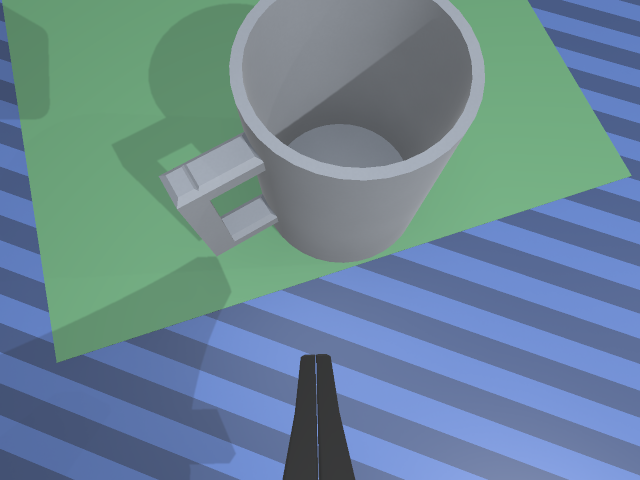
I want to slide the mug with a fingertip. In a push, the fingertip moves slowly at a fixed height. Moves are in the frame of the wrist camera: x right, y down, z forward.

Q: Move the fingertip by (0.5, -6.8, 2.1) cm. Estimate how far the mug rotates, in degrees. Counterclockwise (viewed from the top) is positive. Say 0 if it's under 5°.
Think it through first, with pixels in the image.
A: The push goes from (315, 367) to (332, 129).
In the image, it goes mostly up.
The center of mass is at (331, 157). Projected to the push's height, it's at (335, 110).
The push's line passes through the center of mass.
Pushing up, through the center of mass, slides it with almost no turn.
Answer: 0
